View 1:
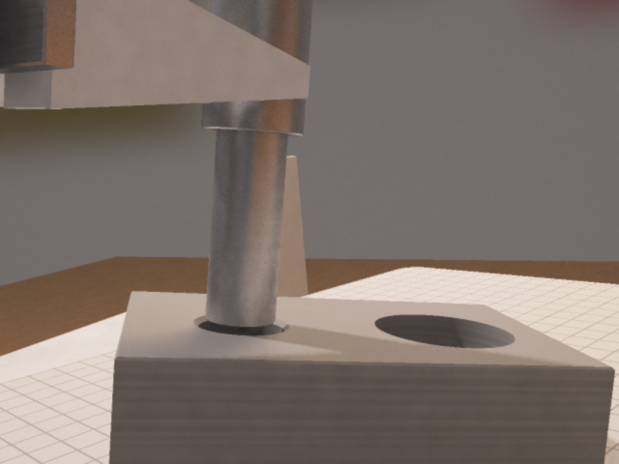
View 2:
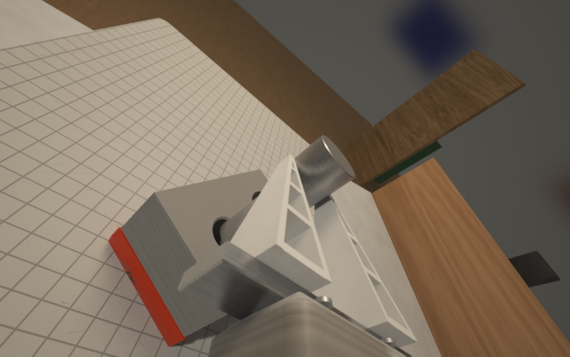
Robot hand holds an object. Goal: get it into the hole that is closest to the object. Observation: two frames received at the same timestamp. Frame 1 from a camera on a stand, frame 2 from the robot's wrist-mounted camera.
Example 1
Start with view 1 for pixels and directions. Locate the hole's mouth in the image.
[241, 323]
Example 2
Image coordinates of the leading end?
[240, 324]
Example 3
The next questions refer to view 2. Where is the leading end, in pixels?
[230, 236]
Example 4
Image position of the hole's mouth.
[229, 233]
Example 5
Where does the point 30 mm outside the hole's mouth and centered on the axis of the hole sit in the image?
[255, 214]
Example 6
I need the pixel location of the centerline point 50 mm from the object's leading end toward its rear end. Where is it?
[276, 202]
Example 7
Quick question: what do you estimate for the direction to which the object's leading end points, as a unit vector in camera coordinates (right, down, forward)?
[-0.72, 0.56, 0.40]
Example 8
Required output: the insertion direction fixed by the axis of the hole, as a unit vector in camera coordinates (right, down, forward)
[-0.73, 0.56, 0.39]
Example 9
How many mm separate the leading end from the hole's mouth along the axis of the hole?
0 mm
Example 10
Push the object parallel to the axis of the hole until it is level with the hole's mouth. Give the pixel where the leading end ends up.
[230, 236]
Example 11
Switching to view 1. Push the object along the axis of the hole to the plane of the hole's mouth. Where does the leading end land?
[240, 325]
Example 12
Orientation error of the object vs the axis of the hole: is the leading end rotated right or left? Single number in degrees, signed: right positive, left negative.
0
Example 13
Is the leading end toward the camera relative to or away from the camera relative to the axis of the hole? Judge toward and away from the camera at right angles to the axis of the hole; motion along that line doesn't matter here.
toward
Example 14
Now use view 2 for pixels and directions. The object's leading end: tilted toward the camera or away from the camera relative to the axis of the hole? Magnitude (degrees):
0°
